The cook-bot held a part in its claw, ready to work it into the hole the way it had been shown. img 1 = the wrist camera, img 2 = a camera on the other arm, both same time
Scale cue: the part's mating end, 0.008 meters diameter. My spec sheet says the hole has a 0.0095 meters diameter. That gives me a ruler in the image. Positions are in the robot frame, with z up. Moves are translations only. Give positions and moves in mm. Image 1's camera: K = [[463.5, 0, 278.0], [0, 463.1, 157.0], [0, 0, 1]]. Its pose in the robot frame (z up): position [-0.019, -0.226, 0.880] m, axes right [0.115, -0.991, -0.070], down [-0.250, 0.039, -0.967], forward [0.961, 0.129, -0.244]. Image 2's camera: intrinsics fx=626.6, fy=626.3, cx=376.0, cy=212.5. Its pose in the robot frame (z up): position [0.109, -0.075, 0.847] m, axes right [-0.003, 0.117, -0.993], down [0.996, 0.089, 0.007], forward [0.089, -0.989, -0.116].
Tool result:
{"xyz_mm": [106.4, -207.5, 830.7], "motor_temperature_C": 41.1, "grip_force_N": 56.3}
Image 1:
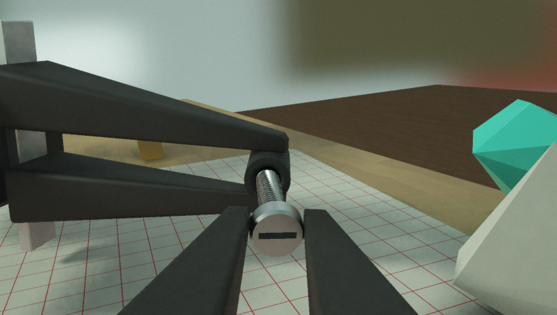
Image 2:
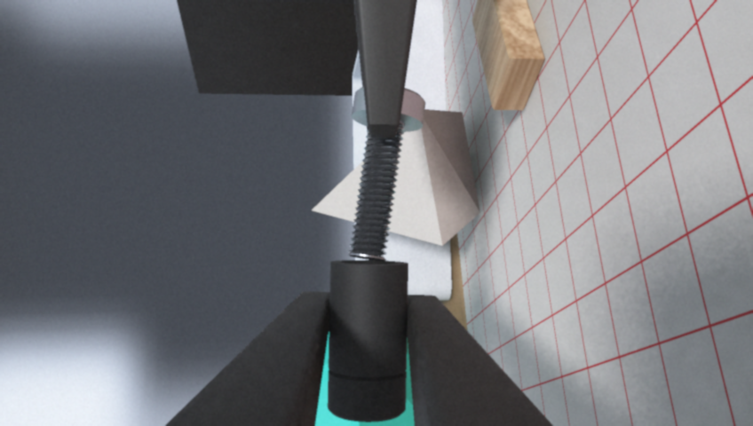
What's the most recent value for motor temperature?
41.1 C

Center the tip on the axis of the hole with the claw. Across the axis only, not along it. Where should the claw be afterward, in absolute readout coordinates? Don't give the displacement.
[106.4, -207.4, 830.2]
